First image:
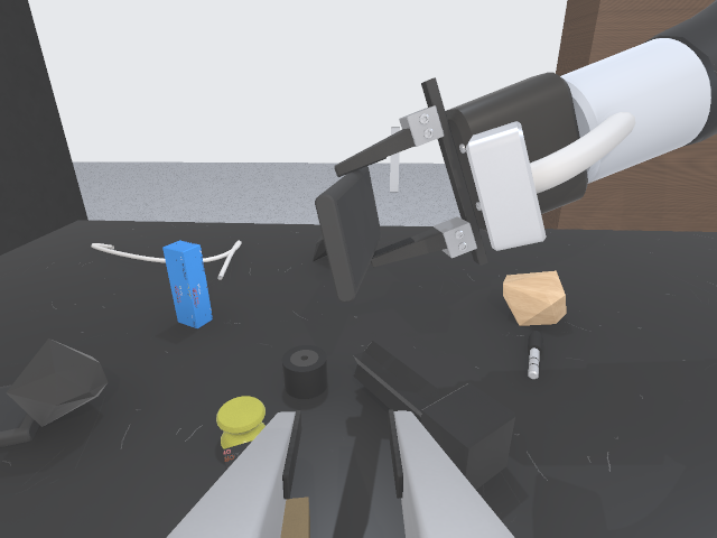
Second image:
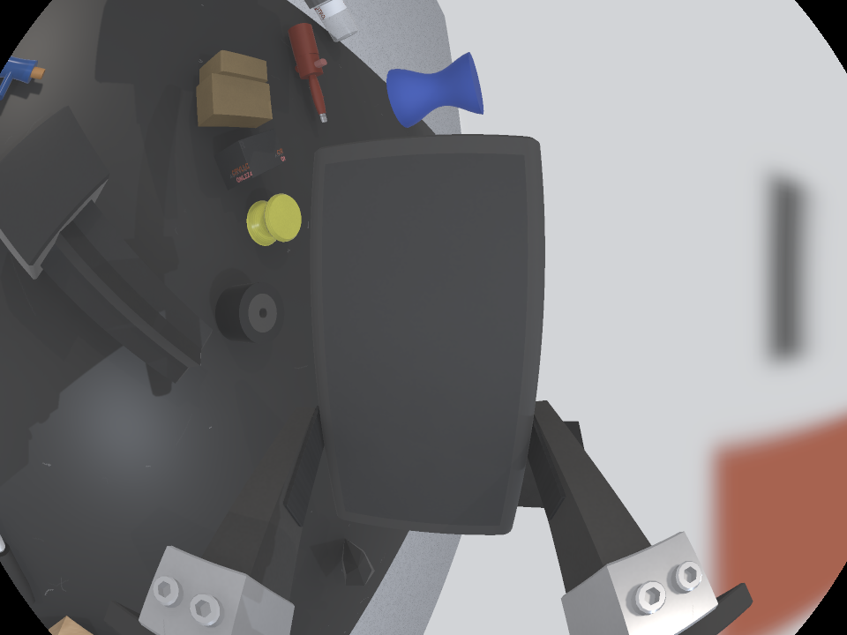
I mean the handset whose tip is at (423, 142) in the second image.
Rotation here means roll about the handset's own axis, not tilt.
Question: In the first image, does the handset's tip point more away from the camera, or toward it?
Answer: toward
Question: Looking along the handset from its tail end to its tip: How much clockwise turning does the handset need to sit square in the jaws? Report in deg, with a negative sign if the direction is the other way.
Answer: 8
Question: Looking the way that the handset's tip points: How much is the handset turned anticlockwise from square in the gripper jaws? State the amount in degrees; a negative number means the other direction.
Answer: 8
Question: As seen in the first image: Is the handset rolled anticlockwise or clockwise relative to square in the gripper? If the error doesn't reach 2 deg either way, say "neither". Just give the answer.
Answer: clockwise
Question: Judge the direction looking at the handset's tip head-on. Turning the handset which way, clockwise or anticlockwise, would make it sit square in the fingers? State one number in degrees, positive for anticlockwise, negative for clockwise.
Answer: 8
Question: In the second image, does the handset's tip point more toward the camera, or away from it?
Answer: away
